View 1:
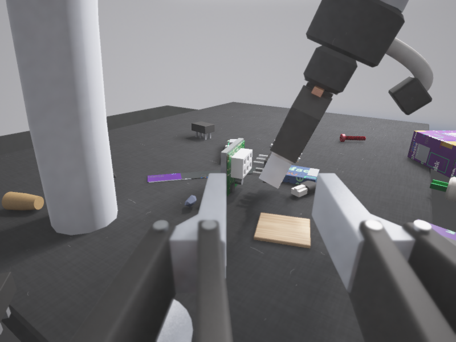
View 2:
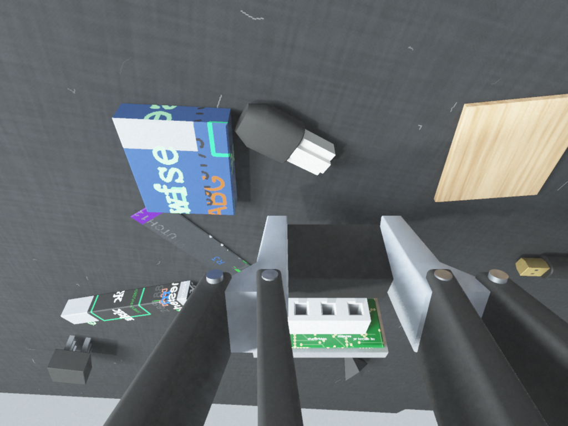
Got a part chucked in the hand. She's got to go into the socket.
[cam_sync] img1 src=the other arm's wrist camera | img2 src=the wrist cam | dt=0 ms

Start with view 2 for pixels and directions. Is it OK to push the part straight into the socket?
No. Move the part 0.6 mm away from the camera. Then slide it straight in.

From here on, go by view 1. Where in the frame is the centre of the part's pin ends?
(256, 164)

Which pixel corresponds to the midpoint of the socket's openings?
(247, 163)

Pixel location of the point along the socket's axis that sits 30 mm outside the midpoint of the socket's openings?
(273, 167)

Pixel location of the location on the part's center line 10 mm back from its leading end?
(264, 165)

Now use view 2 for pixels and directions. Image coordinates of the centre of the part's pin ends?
(329, 286)

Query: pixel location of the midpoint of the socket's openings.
(327, 296)

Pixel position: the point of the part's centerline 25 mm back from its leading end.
(336, 252)

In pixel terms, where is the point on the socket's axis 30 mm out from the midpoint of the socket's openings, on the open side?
(334, 258)

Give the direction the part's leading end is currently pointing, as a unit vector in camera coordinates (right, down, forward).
[0.00, 0.67, 0.74]

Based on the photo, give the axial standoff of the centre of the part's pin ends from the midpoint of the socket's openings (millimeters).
9.8 mm

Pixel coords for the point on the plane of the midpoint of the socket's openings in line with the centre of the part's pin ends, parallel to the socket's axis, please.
(327, 297)

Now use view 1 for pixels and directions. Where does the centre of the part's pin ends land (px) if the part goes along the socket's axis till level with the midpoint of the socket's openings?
(247, 163)

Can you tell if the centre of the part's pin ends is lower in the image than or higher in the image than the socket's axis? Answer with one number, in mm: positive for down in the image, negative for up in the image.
-0.6
